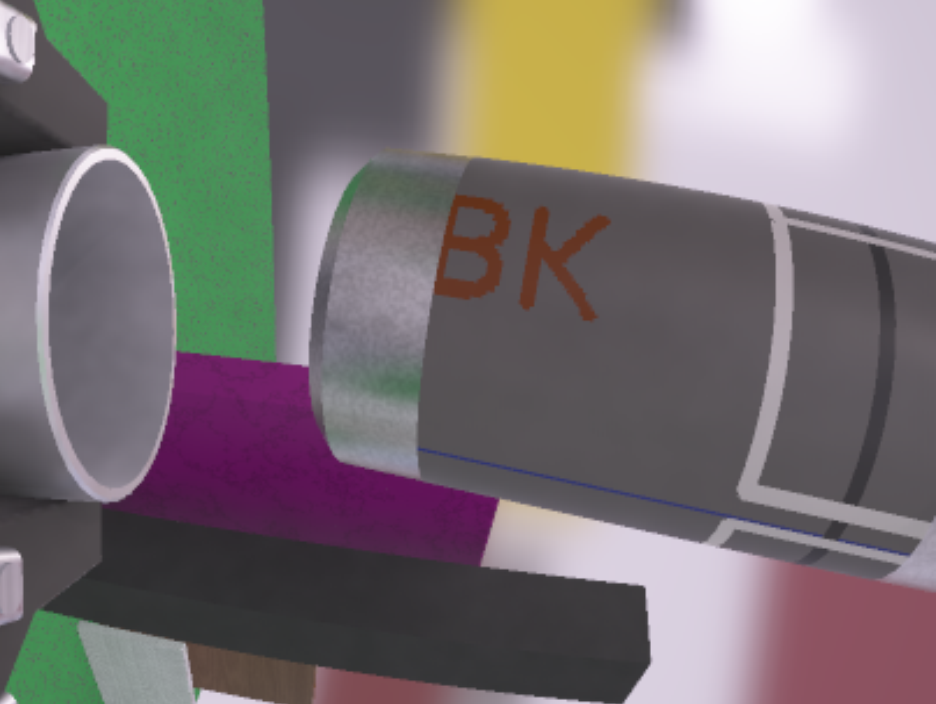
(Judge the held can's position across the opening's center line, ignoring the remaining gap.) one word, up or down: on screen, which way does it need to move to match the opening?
down

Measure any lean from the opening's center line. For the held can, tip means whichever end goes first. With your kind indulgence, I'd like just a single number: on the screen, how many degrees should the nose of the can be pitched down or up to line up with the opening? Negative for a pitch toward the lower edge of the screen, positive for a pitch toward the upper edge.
-9.0°

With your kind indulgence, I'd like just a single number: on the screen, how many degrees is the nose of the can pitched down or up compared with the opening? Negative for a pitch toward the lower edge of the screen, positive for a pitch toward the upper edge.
+9.0°

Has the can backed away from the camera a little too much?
Yes

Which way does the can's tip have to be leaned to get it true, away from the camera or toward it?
Toward

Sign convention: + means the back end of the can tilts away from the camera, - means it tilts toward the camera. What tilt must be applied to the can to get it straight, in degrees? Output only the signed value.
+11.3

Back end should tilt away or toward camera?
away
